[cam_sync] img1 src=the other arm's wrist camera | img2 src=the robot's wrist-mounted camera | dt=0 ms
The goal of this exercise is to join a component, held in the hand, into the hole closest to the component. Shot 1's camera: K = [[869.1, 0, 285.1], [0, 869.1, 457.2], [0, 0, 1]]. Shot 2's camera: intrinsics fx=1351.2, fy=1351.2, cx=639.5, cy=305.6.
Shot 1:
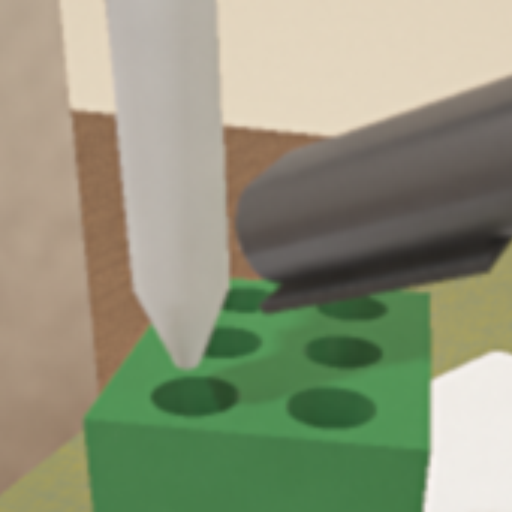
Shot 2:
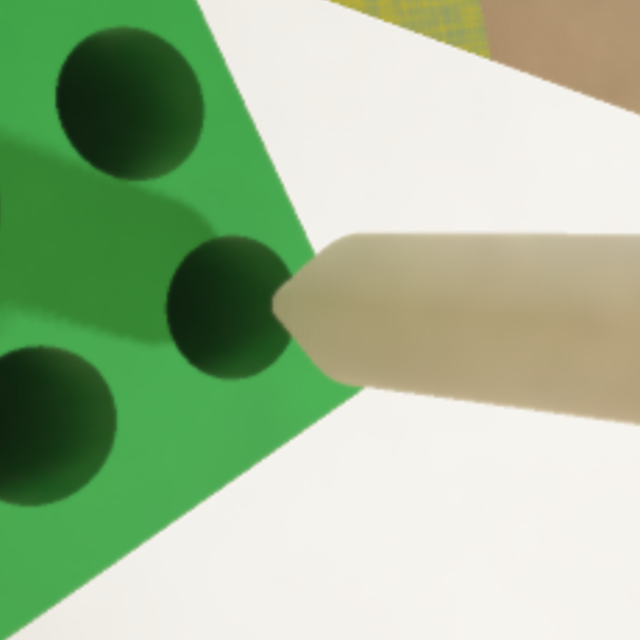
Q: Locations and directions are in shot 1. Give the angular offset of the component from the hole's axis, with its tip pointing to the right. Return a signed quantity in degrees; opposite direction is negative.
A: 2
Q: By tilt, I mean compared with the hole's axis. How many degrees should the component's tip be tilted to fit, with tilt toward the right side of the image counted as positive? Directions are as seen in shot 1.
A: -2°
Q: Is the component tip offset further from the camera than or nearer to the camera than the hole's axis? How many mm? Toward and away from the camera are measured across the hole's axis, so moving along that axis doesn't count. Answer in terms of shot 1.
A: 3 mm nearer
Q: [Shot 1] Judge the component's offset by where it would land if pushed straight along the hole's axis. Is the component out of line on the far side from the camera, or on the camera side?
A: On the camera side, 3 mm.
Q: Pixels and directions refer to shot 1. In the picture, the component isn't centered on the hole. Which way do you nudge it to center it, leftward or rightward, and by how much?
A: Rightward, 2 mm
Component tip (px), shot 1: (187, 363)
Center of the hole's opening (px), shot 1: (195, 395)
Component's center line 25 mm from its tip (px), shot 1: (180, 263)
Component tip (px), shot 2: (288, 304)
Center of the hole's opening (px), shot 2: (234, 307)
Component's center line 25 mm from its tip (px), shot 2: (385, 310)
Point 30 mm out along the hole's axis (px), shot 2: (341, 311)
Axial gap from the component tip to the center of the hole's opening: 10 mm
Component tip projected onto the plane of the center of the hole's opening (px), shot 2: (254, 303)
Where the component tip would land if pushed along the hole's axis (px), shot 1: (188, 401)
